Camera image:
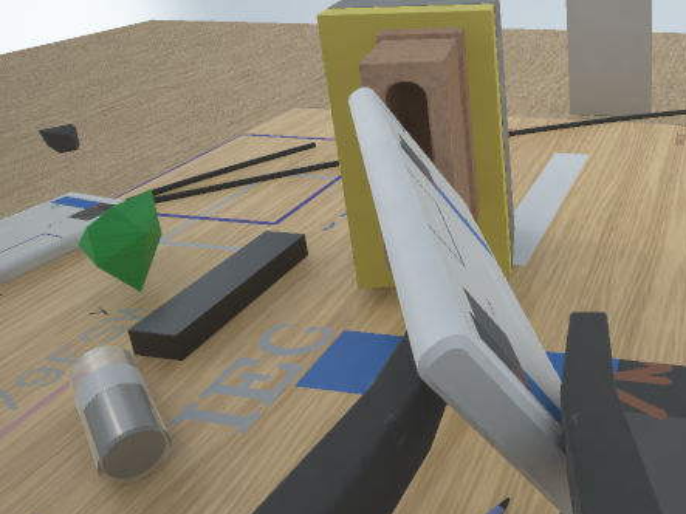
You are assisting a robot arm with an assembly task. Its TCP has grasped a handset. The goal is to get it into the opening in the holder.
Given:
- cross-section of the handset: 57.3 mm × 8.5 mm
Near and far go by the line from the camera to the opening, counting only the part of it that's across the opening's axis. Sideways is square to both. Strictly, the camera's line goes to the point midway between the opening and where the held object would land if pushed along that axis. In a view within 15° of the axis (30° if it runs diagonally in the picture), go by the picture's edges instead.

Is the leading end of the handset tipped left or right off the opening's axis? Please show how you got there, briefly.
Leading end at [410, 156]
50 mm back along its center line: [439, 222]
If it were straight, that would be at [378, 228]
The difference has a component of 53.7 px right
At about 3.89 px/mm, that's 53.7 / 3.89 = 13.8 mm
Its rear end leans asin(13.8 / 50) = 16° that way, so its leading end points left
So: left
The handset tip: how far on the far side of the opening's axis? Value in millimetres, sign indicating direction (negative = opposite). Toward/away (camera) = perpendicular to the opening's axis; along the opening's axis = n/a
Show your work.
Leading end at [410, 156], opening at [413, 170]
Gap along the axis ≈ 5.4 mm
Pushed straight in, it lands at [413, 150]
Its miss has a component of 18.4 px to the near side
Scale that way ≈ 2.74 px/mm
Offset = 18.4 / 2.74 = 6.7 mm
So: -6.7
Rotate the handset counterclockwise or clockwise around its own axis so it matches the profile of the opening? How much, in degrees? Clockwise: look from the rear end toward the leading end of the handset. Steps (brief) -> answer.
Across its leading end, its midline runs from [403, 162] to [418, 151]
Matched to the opening, that would run from [401, 158] to [420, 155]
So it's rolled about 29° counterclockwise
So: clockwise, 29°
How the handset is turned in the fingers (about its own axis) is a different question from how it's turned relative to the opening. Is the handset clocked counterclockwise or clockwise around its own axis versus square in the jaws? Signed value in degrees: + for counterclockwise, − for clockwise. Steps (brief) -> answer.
Across its leading end, its midline runs from [403, 162] to [418, 151]
Square in the fingers, that would run from [401, 158] to [420, 155]
So it's rolled about 29° counterclockwise
So: 29
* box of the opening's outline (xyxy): [383, 82, 442, 252]
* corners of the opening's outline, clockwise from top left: [383, 84], [424, 82], [442, 249], [404, 252]
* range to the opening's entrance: 24.4 cm
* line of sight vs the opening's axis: 25°
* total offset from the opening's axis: 7.2 mm
